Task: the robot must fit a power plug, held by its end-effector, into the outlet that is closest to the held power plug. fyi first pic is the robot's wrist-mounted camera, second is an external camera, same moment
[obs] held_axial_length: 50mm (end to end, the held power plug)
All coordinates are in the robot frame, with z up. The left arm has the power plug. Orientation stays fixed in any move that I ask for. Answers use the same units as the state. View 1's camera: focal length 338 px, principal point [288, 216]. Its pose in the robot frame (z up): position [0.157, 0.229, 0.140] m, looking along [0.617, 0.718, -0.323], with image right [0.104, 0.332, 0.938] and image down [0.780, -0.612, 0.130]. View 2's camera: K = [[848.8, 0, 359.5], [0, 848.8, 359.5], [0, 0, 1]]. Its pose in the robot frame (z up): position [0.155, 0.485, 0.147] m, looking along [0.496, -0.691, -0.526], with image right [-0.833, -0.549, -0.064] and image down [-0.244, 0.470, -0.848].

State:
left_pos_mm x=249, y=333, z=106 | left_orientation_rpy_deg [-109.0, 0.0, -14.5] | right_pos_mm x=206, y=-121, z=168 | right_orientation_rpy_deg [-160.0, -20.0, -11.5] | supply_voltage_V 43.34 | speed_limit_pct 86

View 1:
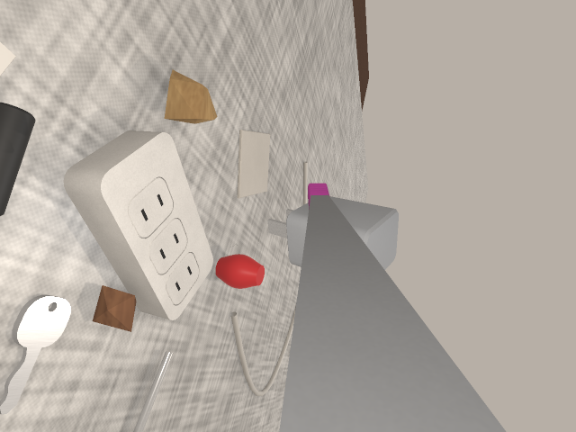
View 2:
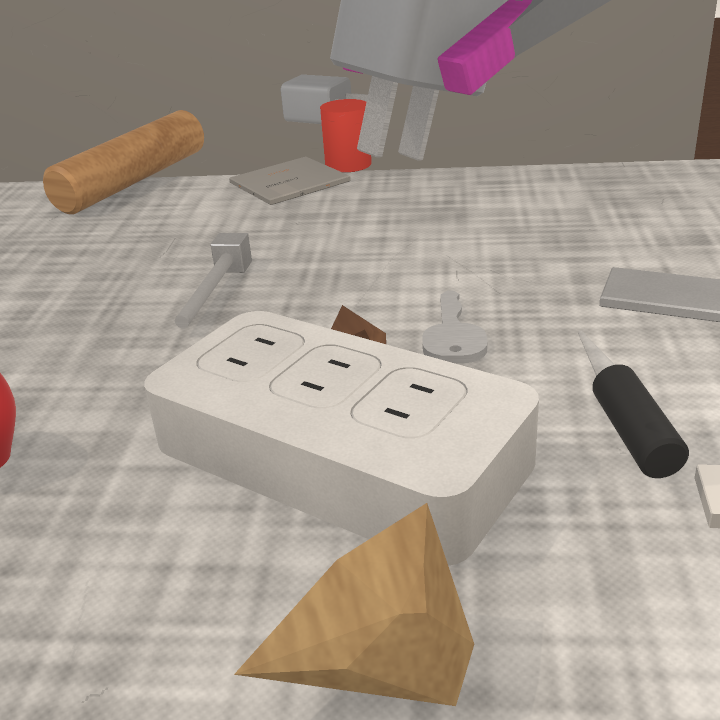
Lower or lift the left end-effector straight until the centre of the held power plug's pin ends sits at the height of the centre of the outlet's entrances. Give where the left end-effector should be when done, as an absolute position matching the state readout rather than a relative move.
x=249, y=333, z=40
